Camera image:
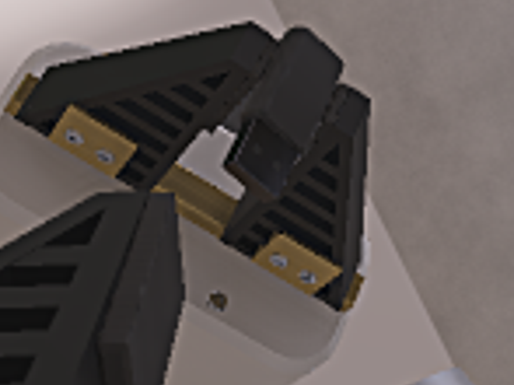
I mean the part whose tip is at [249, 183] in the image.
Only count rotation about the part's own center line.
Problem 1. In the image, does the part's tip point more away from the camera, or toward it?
toward
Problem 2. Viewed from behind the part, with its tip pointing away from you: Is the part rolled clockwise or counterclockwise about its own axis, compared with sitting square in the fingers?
counterclockwise
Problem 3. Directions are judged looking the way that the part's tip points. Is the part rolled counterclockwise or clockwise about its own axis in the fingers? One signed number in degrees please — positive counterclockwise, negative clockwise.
15
